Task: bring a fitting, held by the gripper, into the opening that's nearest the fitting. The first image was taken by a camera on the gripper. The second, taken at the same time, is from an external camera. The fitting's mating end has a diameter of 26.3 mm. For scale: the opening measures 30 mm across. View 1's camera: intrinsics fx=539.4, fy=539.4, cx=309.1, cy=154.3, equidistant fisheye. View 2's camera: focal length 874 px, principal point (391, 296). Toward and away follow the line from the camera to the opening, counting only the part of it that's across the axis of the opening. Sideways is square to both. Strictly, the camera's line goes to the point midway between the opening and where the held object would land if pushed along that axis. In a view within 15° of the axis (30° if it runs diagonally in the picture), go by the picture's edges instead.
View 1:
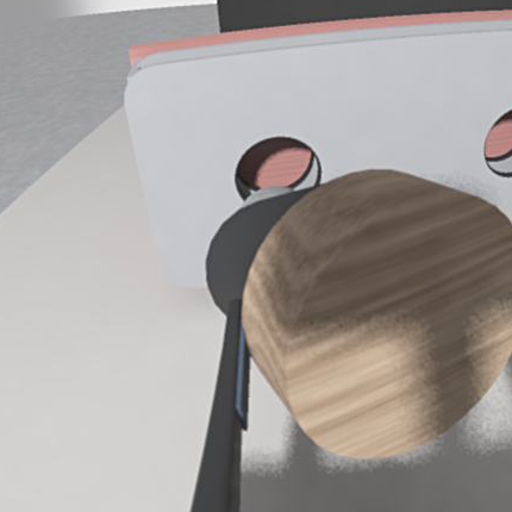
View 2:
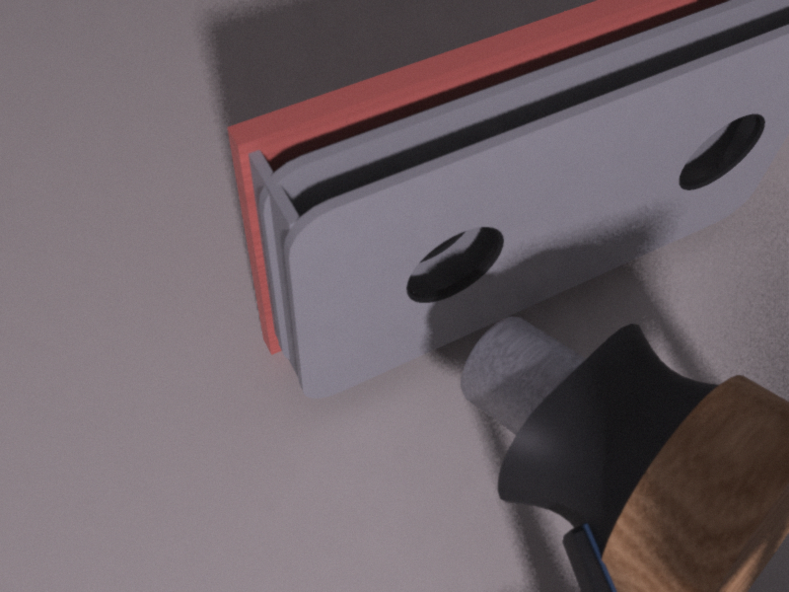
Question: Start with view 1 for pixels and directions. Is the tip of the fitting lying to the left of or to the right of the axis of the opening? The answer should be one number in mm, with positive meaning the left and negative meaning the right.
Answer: 5.9

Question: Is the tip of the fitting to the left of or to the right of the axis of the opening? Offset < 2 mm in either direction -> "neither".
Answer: left

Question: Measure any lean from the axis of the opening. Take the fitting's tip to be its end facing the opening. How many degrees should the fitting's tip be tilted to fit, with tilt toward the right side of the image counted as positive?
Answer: 18°

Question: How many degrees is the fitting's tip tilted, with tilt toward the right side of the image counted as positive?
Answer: -18°

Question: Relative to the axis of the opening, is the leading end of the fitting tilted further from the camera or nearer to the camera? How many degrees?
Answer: further, 12°

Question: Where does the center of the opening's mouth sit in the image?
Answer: (278, 176)

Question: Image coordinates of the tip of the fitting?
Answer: (272, 225)

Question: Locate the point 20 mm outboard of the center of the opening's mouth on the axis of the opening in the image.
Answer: (286, 205)

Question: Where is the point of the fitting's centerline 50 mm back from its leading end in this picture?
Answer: (350, 284)

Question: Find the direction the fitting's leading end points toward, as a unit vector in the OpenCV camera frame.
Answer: [-0.43, -0.17, 0.89]

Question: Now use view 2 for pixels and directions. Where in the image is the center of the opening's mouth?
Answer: (455, 266)

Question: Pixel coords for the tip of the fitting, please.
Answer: (492, 357)

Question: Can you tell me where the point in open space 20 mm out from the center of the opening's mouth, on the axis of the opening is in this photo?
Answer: (492, 320)

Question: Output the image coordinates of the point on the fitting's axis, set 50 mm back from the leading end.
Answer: (652, 465)

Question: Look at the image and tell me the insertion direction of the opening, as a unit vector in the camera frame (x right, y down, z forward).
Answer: [-0.47, -0.75, 0.46]

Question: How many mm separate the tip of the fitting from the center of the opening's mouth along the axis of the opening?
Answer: 29.7 mm

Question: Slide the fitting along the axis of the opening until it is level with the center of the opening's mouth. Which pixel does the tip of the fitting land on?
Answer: (437, 275)

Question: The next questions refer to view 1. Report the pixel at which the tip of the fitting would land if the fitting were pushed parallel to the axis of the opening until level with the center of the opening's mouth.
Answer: (262, 180)
